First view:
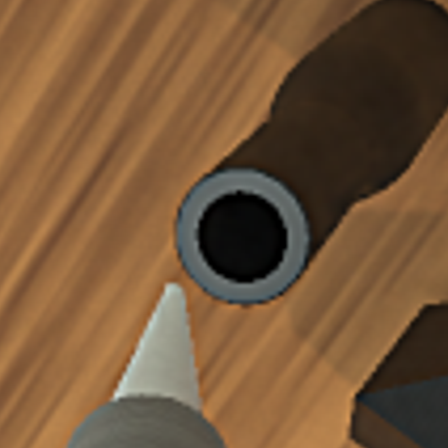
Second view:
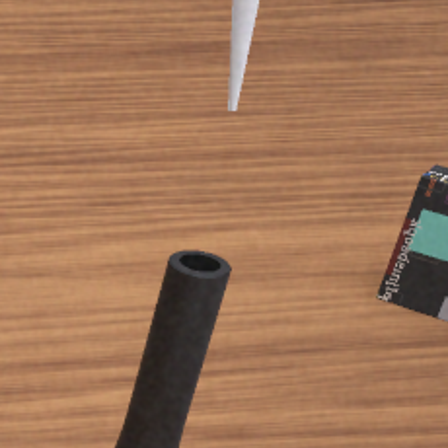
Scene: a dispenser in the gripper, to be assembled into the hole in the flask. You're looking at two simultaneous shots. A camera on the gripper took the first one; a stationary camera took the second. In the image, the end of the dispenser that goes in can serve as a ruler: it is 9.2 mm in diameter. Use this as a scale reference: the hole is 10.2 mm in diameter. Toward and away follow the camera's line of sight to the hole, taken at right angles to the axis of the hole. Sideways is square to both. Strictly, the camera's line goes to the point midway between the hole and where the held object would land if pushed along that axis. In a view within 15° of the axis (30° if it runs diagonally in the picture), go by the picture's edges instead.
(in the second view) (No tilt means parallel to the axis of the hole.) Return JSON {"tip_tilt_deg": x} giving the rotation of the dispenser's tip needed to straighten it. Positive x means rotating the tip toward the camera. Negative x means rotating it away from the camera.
{"tip_tilt_deg": -6}

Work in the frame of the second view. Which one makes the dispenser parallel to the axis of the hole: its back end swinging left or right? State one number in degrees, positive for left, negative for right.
-8

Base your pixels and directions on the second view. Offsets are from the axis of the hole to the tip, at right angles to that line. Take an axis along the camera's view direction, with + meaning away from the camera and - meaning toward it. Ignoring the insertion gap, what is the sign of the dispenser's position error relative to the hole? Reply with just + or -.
-

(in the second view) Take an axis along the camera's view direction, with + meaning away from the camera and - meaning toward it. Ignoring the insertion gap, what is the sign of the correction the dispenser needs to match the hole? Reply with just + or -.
+

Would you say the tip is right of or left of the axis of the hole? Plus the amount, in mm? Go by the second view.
left, 2.6 mm
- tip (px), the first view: (174, 293)
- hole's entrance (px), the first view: (242, 237)
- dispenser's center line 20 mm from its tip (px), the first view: (164, 359)
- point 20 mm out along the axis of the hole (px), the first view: (205, 277)
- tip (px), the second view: (232, 109)
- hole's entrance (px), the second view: (200, 262)
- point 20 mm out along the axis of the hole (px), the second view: (221, 190)
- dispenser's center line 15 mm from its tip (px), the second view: (240, 45)
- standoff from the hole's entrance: 41.0 mm
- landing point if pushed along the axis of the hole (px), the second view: (188, 264)
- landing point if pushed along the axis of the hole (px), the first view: (255, 207)

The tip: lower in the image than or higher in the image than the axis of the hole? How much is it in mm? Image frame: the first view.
higher, 3.3 mm

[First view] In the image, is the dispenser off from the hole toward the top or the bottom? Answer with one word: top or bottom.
top

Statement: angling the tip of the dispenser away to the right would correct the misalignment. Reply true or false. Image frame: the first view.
true
